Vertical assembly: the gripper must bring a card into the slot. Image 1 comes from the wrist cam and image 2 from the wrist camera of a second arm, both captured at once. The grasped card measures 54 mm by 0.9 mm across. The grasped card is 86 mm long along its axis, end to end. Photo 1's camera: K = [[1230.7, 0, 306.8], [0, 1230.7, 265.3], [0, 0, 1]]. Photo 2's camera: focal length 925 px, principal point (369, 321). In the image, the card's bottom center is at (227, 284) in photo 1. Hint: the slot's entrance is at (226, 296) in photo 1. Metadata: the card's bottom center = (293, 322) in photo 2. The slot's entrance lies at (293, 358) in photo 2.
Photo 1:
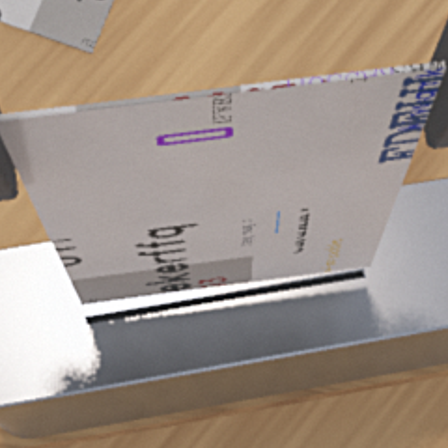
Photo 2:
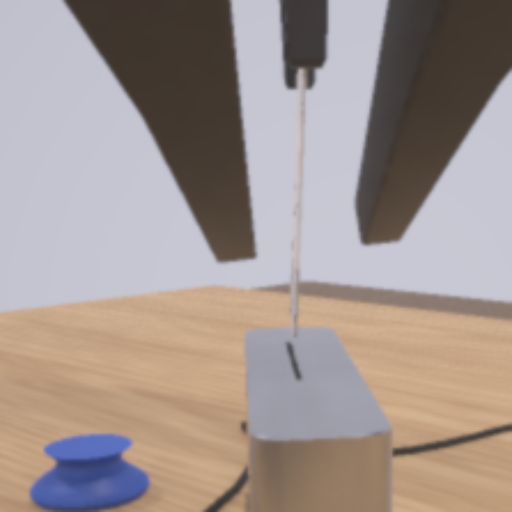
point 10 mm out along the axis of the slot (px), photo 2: (292, 324)
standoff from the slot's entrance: 10.4 mm
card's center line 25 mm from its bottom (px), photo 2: (296, 235)
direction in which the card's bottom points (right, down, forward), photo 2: [-0.05, 0.99, 0.14]

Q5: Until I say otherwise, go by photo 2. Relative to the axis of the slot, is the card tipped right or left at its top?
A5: right

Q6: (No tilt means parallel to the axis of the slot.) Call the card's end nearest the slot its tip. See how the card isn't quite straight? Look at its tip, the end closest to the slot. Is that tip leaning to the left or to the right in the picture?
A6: Left
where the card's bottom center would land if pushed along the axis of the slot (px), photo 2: (293, 358)

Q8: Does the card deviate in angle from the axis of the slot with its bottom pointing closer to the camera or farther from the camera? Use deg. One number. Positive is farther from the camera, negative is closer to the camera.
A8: -1

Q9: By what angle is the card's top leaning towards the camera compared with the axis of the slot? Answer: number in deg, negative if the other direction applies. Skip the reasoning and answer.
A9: -1
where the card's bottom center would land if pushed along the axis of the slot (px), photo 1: (226, 295)

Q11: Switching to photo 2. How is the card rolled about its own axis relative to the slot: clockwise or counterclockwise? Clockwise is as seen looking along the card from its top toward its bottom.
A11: clockwise
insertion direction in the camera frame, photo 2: [0.01, 0.99, 0.16]
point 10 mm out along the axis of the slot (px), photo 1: (228, 285)
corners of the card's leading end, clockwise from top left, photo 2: (289, 311), (292, 311), (297, 337), (293, 337)
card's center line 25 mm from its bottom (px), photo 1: (226, 243)
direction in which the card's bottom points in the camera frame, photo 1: [-0.06, 0.28, 0.96]
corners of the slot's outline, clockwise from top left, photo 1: (90, 315), (358, 270), (360, 277), (91, 323)
